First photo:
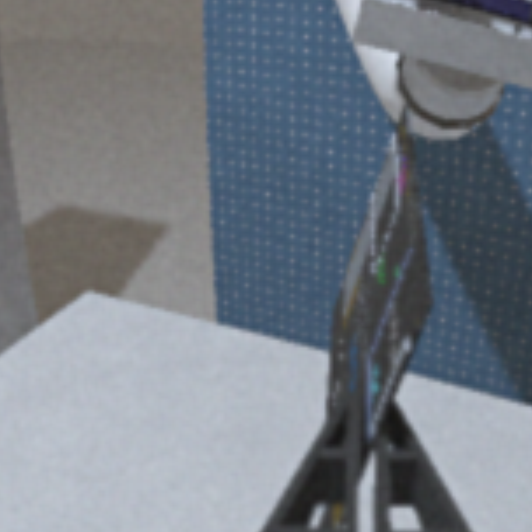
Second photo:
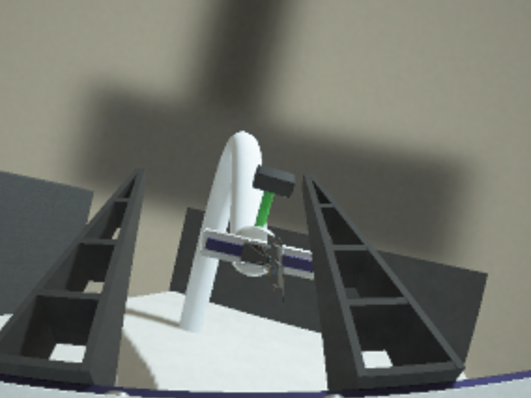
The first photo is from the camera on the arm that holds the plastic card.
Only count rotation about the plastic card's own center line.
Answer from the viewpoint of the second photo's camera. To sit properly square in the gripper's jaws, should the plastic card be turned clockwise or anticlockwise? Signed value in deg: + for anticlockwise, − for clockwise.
-15

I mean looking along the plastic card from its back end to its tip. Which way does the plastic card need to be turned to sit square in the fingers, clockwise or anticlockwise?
anticlockwise

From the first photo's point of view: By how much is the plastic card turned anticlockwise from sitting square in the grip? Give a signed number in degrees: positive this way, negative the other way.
-15

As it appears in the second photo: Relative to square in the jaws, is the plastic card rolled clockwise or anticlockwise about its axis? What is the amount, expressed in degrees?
anticlockwise, 15 degrees

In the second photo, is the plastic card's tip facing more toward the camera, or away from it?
toward
